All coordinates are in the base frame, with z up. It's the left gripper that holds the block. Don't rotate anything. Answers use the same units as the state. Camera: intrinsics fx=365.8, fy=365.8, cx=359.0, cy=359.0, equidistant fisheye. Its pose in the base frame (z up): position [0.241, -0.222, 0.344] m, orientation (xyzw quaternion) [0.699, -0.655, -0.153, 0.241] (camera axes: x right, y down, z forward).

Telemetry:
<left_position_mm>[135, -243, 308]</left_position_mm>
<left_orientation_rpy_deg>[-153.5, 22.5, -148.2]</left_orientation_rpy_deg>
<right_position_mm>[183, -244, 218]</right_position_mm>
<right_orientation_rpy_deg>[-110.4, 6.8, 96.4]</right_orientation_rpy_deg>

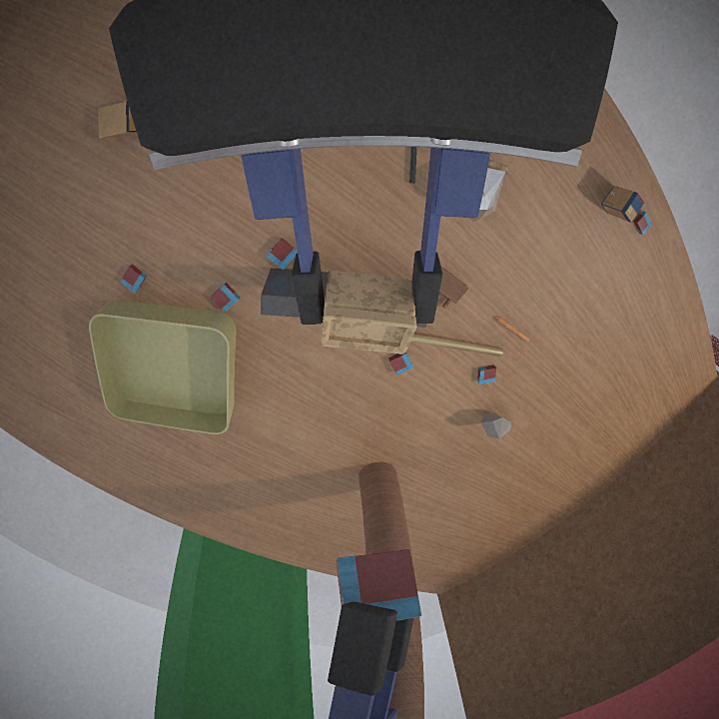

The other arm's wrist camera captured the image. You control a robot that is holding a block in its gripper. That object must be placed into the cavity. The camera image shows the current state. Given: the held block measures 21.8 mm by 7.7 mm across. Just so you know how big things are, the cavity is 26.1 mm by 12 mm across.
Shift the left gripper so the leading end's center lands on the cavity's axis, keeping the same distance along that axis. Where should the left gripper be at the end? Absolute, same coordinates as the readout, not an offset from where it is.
[147, -239, 313]
